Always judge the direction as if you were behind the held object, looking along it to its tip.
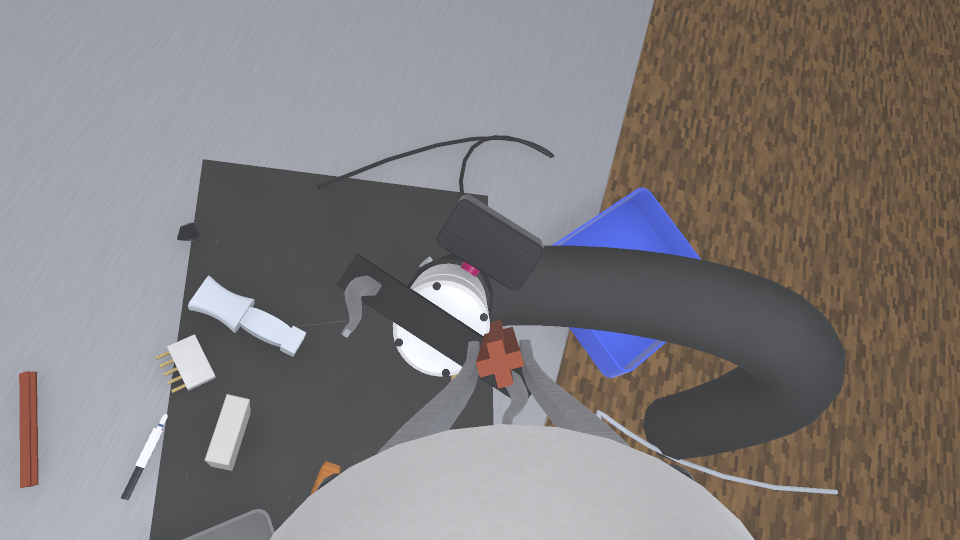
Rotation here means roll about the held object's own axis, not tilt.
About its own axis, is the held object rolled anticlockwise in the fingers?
Yes
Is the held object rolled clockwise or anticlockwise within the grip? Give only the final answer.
Anticlockwise
